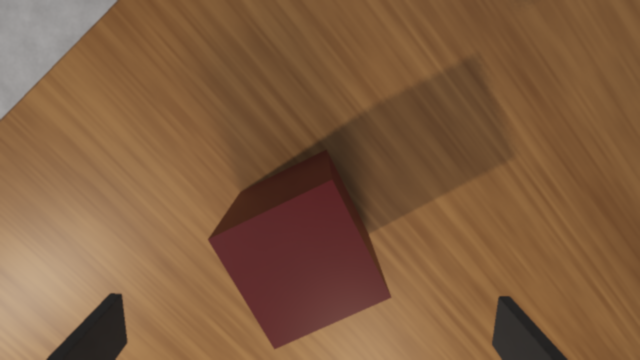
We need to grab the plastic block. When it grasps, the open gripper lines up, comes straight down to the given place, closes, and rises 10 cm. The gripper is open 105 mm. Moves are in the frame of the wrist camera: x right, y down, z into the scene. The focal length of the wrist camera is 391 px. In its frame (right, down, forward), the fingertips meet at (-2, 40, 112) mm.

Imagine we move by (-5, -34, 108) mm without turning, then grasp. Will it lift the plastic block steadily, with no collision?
No.

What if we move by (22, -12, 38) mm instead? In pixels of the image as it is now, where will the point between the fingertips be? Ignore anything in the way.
(371, 253)

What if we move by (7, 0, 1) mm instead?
(335, 315)

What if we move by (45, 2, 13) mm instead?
(452, 308)

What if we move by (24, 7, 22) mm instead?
(382, 317)

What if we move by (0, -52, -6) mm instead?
(310, 132)

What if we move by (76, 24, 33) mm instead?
(519, 351)

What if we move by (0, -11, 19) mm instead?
(312, 266)
